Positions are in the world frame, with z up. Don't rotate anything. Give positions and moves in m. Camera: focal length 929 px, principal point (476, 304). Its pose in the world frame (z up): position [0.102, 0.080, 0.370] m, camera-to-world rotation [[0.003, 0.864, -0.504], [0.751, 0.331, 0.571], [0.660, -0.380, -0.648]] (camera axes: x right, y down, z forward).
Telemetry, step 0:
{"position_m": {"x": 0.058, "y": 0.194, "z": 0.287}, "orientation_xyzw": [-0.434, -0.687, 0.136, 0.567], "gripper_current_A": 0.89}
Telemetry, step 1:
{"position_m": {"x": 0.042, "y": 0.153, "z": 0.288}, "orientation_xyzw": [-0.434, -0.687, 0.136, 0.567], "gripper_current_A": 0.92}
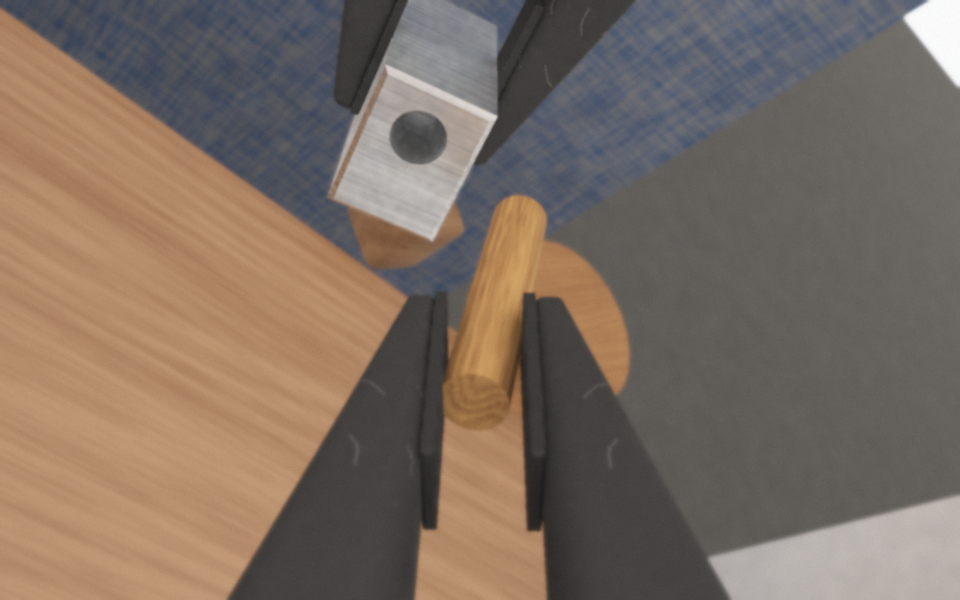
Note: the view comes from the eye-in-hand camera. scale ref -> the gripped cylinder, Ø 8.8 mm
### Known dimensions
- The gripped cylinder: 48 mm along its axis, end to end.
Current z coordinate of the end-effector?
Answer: 0.288
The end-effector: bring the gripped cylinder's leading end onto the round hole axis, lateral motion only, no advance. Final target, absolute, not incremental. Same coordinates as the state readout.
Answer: {"x": 0.036, "y": 0.133, "z": 0.287}
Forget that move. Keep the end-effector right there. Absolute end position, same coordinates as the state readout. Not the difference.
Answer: {"x": 0.042, "y": 0.153, "z": 0.288}
